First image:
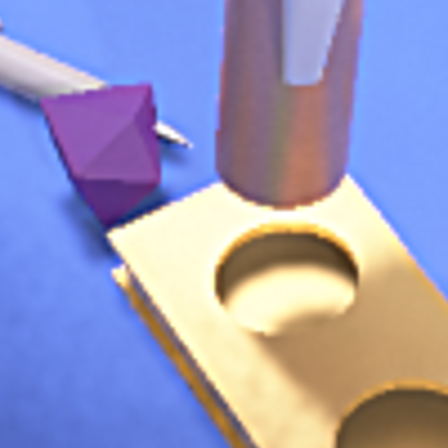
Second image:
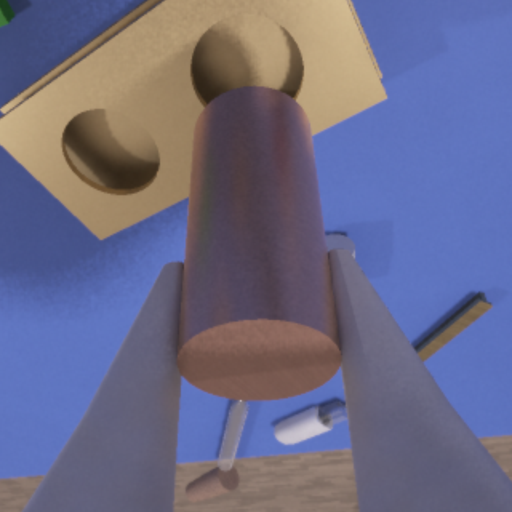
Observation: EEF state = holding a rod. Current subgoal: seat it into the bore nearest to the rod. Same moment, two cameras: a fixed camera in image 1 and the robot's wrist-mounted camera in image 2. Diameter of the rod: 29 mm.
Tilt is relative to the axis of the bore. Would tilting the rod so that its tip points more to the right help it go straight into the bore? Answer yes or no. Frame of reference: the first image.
yes
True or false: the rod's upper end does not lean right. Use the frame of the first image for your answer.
false
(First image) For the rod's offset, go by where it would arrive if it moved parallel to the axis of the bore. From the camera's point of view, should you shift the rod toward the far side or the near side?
The near side
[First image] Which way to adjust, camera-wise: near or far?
Near.
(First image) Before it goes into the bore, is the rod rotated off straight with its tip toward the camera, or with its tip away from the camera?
It's rotated with its tip toward the camera.
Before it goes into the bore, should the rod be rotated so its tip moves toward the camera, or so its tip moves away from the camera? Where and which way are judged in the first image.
It should be rotated so its tip moves away from the camera.
